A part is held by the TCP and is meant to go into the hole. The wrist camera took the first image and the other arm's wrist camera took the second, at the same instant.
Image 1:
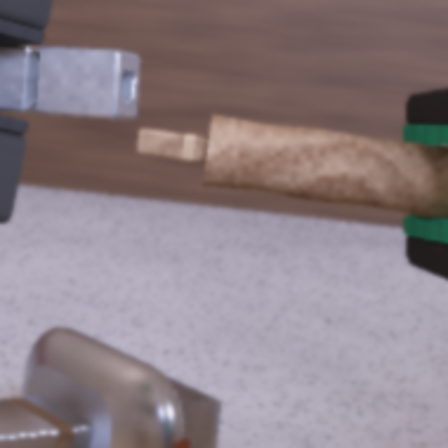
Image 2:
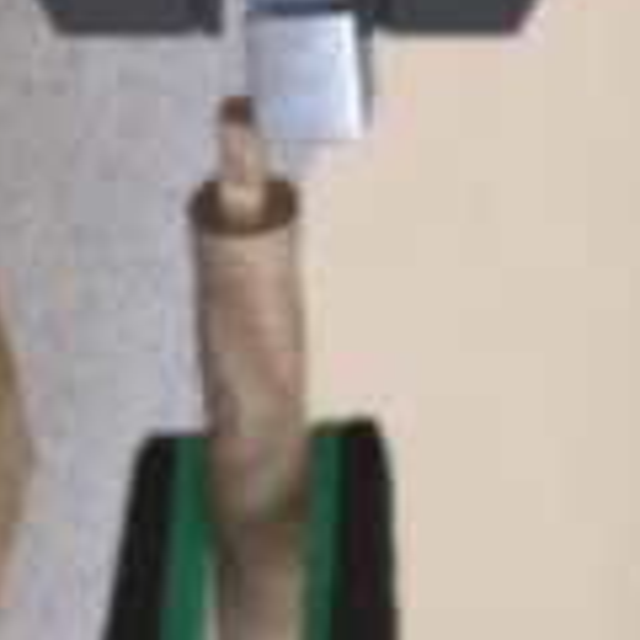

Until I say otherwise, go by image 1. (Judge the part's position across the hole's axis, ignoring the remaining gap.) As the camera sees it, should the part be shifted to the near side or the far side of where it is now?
the near side

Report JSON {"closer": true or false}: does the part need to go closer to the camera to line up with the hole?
{"closer": true}

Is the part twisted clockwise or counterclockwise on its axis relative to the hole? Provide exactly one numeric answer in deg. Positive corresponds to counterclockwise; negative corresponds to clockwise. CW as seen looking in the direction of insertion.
+1

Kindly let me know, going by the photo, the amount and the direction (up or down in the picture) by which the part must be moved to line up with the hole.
Up, 5.3 mm

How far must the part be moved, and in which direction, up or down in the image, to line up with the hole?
5.3 mm up

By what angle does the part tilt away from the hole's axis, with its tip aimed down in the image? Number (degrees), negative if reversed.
-4

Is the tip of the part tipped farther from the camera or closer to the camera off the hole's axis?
closer

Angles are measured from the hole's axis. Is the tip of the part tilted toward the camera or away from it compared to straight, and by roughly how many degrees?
Toward the camera, 10°

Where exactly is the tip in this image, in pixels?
(139, 140)

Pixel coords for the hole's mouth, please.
(128, 85)

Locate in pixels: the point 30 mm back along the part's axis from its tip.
(445, 182)

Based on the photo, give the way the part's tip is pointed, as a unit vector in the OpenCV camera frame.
[-0.98, -0.14, 0.11]

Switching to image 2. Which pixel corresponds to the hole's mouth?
(317, 120)

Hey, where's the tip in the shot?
(238, 109)

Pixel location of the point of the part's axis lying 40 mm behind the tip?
(266, 611)

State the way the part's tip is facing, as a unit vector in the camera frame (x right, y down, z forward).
[-0.04, -0.83, -0.56]

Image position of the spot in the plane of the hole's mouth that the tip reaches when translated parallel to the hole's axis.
(237, 102)

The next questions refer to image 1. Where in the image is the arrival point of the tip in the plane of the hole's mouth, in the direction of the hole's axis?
(134, 140)

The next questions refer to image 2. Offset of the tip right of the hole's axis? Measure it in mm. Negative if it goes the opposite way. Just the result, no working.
-4.7

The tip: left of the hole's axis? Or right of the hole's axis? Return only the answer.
left

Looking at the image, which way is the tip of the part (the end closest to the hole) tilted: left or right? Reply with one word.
right
